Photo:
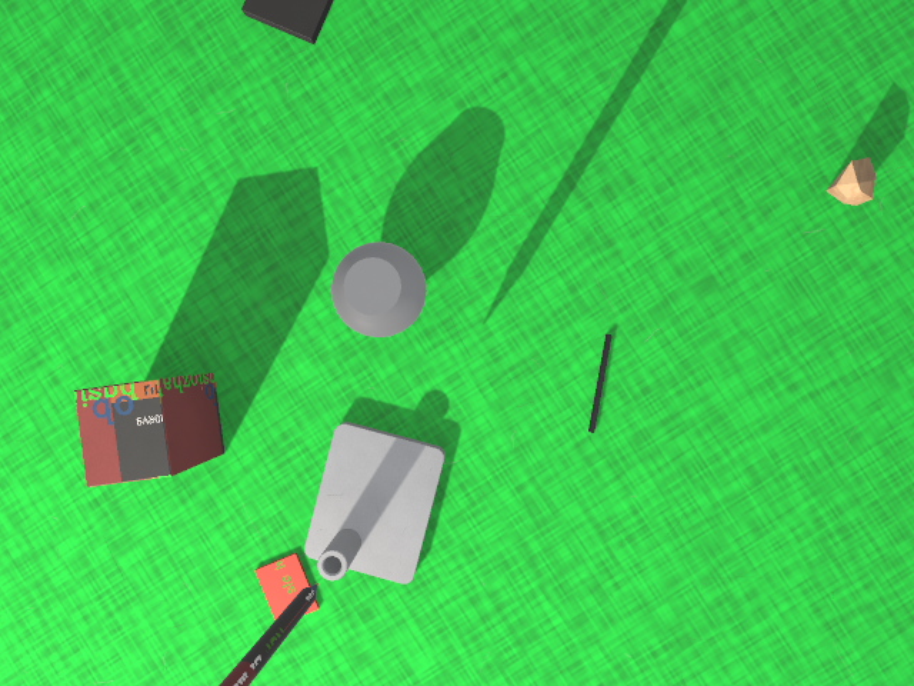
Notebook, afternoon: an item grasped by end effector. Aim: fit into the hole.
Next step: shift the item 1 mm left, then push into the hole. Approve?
Not yet. That move goes the wrong way. Tilt the item's rear end 3° right, pivoting on its leading end. Move the item 1 mm right. Then push it straight in.
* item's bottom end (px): (317, 583)
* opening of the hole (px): (332, 565)
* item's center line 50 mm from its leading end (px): (265, 647)
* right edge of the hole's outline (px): (341, 565)
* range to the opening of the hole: 28.0 cm
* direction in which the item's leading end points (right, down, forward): [0.10, 0.00, 0.99]
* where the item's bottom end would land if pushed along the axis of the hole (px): (330, 565)
